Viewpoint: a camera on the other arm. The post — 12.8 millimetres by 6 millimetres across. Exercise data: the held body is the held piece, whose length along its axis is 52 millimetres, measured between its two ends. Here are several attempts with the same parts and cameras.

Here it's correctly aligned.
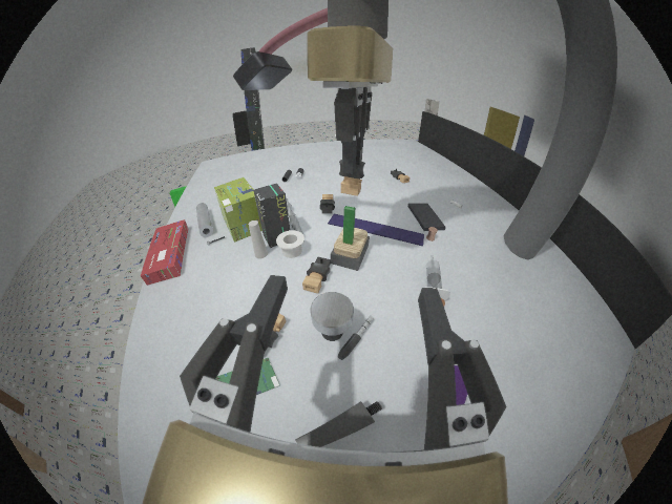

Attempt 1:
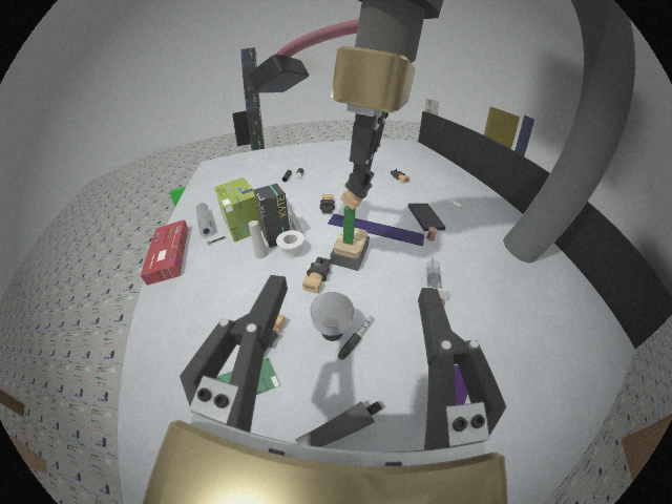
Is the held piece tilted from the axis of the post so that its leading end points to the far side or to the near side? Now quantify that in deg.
Far side, 14.0°
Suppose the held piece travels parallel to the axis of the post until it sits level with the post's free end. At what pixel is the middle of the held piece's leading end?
(349, 206)
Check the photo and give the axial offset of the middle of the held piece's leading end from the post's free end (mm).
5.4 mm

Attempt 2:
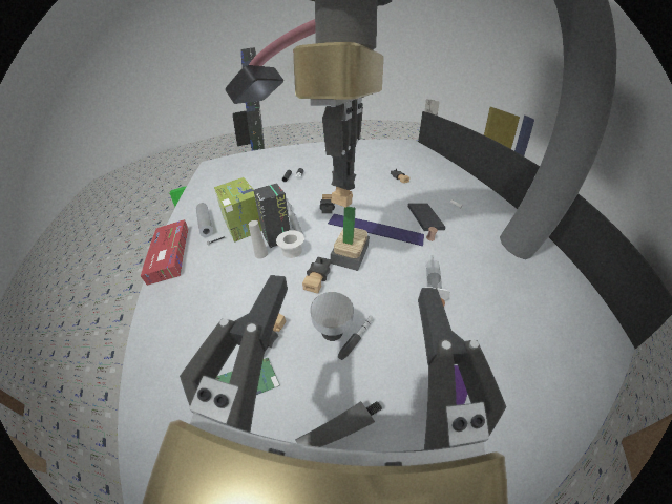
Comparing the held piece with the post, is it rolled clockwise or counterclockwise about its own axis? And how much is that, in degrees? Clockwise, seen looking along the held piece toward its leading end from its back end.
Clockwise, 14.2°
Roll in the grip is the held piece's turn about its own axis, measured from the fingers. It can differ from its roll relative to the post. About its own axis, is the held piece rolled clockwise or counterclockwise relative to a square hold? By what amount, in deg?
Clockwise, 14.3°
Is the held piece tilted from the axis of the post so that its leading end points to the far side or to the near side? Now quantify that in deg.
Near side, 5.0°
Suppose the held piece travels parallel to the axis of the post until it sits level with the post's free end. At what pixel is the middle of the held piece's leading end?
(341, 208)
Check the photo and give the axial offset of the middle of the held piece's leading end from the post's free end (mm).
8.0 mm

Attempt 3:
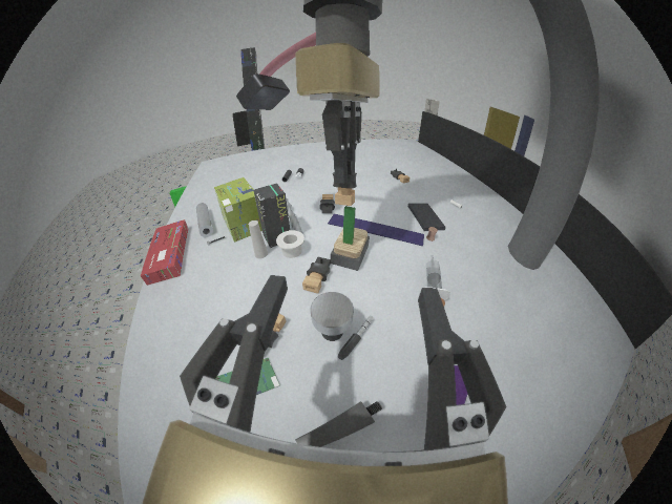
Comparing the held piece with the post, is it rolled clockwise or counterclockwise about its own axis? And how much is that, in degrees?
Clockwise, 2.4°
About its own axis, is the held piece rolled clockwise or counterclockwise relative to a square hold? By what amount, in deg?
0.0°
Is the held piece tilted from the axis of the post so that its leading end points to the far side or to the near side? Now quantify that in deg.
Near side, 7.8°
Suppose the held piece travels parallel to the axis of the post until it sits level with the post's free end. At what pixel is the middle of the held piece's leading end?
(345, 206)
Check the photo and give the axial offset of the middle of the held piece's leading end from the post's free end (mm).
4.3 mm

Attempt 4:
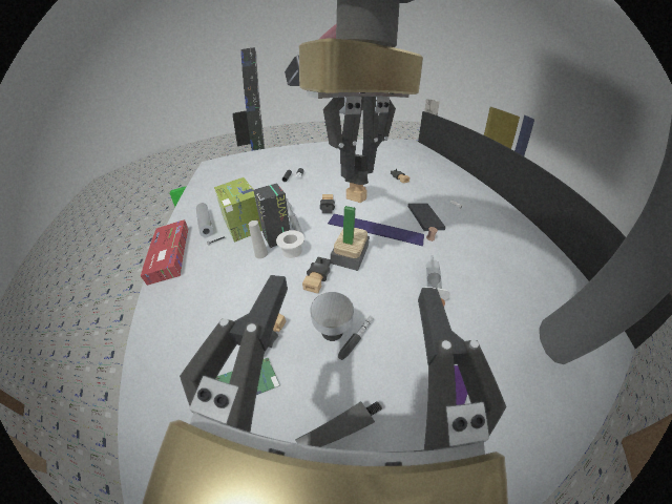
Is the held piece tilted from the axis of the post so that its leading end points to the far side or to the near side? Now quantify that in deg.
Near side, 6.7°
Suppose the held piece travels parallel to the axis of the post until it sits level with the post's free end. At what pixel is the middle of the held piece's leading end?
(355, 208)
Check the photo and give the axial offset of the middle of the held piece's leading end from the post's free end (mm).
12.6 mm

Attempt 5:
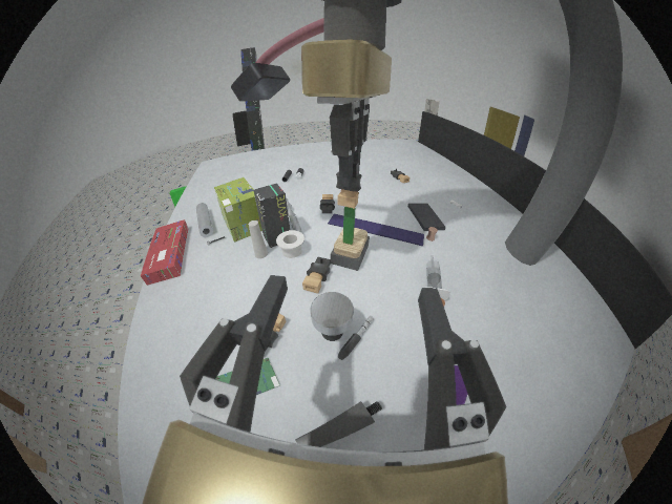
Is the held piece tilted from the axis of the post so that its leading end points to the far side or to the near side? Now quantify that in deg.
Far side, 0.3°
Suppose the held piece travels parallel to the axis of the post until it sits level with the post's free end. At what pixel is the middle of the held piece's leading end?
(347, 209)
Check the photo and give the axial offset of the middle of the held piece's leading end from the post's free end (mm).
8.2 mm

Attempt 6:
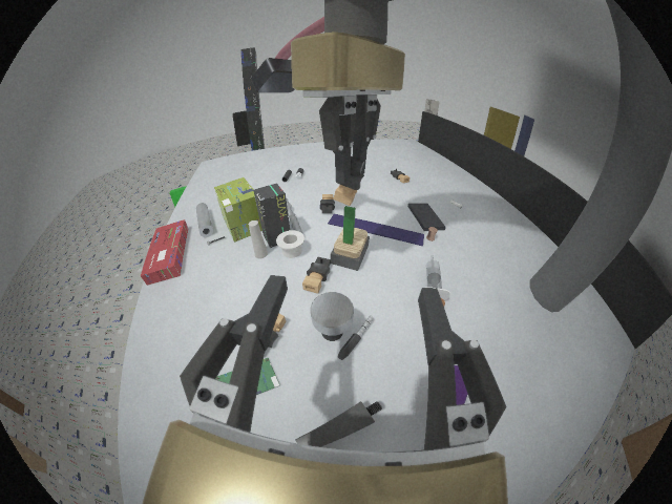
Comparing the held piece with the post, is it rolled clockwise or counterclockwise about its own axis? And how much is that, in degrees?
Clockwise, 0.3°
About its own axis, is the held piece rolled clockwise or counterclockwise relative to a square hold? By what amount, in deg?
Counterclockwise, 17.4°
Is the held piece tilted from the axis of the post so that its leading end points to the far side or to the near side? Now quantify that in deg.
Far side, 2.6°
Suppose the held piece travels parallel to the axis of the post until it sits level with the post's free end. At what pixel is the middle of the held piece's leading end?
(342, 210)
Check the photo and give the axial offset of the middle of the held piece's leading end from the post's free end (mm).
14.4 mm

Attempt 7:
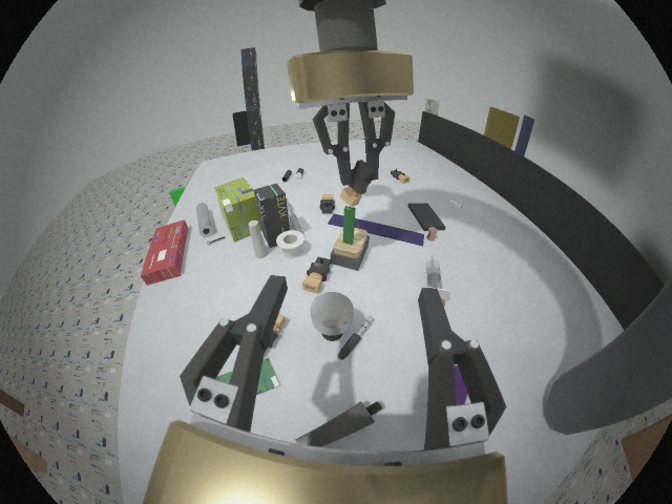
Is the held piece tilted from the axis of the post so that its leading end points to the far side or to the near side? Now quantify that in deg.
Far side, 6.1°
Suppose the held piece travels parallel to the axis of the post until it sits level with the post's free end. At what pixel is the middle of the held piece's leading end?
(348, 205)
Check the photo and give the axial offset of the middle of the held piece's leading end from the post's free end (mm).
6.9 mm
